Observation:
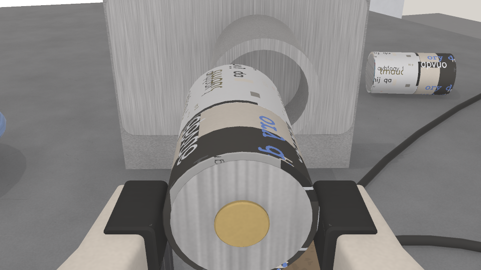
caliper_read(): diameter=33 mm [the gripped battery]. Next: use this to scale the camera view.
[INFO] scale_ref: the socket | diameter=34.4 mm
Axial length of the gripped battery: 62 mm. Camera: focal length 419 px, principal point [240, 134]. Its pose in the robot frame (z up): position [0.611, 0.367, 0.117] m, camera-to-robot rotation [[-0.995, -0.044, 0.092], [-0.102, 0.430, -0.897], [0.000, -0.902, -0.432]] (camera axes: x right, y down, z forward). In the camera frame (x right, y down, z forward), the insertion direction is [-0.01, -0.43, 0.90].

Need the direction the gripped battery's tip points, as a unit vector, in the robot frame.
[0.14, -0.99, 0.00]
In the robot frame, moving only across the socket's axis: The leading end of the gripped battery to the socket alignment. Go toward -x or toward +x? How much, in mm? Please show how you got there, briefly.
Move to the right ≈ 10.9 mm, along [-0.99, -0.11, 0.09]
Move further from the camera ≈ 1.3 mm, along [-0.08, -0.01, -1.00]
x: 10.9 × -0.99 + 1.3 × -0.08 = -10.9 mm
=> 10.9 mm -x
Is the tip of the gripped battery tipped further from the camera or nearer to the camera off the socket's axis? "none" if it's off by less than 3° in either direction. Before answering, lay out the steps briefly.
If it were straight, the gripped battery would be seen about 22° from end-on
It's seen about 22° from end-on
Its rear end leans 22 - 22 = 0°
=> none
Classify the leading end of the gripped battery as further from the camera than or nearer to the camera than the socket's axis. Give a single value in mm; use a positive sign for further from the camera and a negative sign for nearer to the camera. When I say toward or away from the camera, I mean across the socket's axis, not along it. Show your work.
Tip at [233, 111], socket at [262, 94]
Gap along the axis ≈ 16.7 mm
Pushed straight in, it lands at [233, 94]
Its miss has a component of 3.2 px nearer to the camera
Scale that way ≈ 2.5 px/mm
Offset = 3.2 / 2.5 = 1.3 mm
=> -1.3
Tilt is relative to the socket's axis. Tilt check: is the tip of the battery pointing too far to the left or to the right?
left
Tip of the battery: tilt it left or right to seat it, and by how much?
Right by 2°
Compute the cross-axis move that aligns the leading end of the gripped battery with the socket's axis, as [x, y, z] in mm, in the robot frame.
[-10.9, -1.2, -0.3]
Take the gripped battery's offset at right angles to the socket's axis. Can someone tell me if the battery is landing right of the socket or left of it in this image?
It's landing left of it.
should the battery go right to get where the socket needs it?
yes
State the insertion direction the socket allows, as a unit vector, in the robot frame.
[0.11, -0.99, 0.00]
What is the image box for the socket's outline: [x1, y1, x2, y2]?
[217, 50, 308, 135]
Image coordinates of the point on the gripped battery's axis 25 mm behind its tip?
[236, 144]
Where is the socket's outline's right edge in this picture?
[308, 91]
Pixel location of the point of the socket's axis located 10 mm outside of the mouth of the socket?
[264, 104]
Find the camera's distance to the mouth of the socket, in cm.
15.9 cm
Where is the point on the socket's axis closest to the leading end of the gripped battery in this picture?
[265, 111]
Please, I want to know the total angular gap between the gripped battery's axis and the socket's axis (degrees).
2
